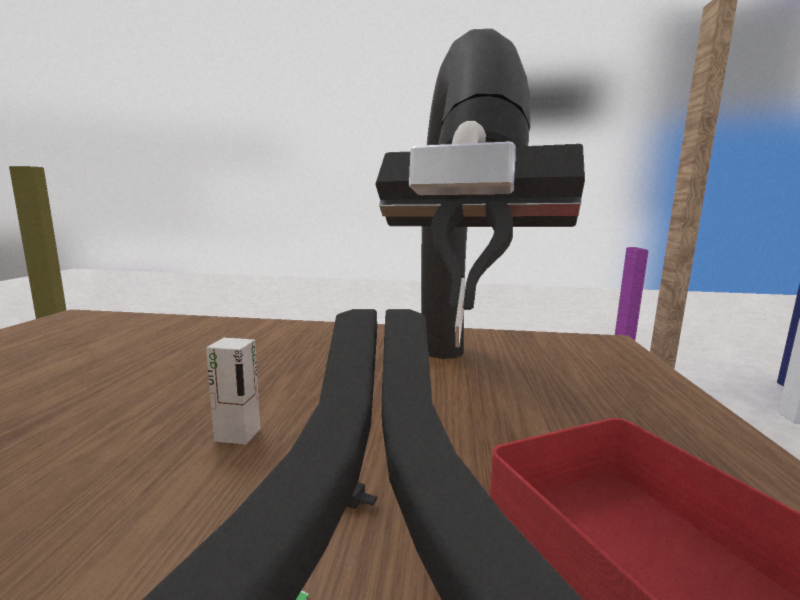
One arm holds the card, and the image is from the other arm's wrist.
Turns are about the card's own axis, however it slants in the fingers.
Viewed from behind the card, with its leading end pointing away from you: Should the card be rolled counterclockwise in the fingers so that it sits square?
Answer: no
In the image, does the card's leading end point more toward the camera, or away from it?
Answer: toward
